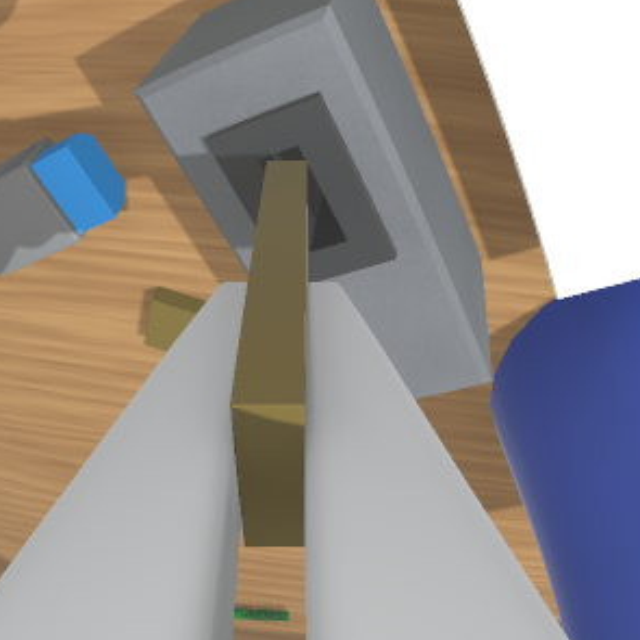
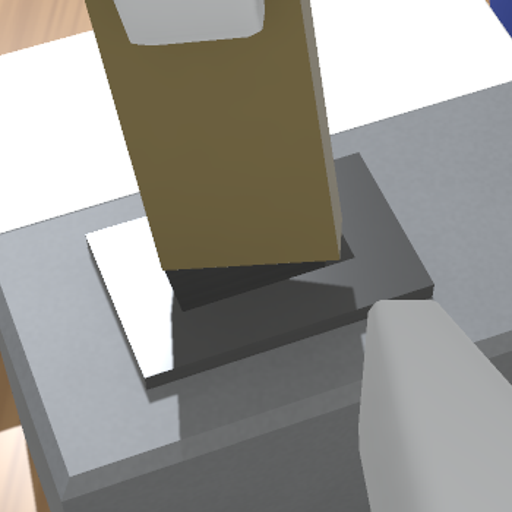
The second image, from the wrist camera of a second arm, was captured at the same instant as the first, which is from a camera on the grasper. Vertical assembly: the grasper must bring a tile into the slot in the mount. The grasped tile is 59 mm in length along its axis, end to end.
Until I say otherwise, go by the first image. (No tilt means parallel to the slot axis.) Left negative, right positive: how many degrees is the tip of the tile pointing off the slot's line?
-5°
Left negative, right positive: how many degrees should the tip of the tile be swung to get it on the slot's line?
5°
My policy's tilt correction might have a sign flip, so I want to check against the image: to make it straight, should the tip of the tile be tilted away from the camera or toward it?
The tip should be tilted toward the camera.
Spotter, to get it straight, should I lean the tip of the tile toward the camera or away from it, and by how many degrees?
Toward the camera, 11°
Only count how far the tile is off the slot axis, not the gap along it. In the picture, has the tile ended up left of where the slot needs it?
Yes
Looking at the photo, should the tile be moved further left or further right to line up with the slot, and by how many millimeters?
Further right, 2 mm
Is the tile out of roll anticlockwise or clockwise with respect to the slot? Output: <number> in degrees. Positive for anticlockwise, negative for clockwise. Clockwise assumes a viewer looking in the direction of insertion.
-25
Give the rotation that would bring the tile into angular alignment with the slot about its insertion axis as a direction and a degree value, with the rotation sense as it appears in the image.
anticlockwise 25 deg
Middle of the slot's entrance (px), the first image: (303, 201)
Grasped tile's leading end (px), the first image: (287, 214)
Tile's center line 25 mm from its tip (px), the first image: (282, 293)
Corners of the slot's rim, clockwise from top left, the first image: (257, 160), (298, 145), (347, 241), (309, 252)
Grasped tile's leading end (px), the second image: (252, 245)
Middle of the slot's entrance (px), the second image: (257, 259)
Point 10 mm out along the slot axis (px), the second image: (256, 199)
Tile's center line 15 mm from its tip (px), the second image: (228, 134)
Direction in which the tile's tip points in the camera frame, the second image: [0.17, 0.64, 0.75]
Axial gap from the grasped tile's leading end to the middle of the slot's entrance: 5 mm
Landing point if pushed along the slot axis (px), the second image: (252, 273)
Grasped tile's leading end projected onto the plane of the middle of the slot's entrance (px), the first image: (292, 199)
